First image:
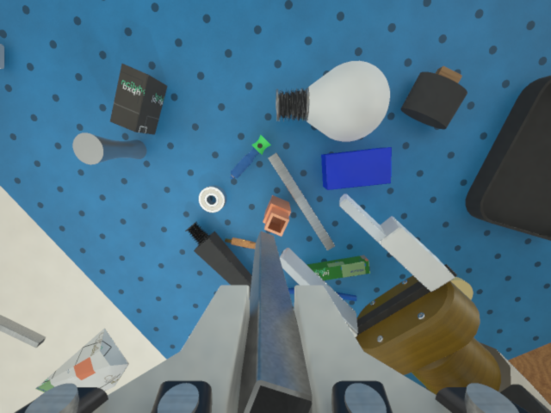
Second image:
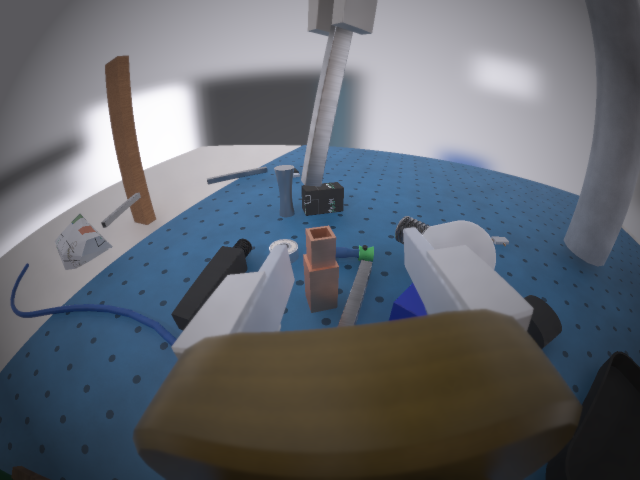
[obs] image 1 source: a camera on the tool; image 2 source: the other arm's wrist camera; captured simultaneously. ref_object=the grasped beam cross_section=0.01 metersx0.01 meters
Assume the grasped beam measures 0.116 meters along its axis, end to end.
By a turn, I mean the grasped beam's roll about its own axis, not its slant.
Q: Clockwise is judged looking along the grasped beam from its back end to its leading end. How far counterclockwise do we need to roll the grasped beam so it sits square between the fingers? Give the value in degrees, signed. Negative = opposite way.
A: 21
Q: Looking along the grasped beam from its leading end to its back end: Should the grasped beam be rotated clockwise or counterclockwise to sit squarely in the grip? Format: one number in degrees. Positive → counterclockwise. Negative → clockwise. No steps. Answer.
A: -21
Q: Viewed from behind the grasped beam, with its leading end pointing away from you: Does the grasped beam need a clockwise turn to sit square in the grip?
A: No
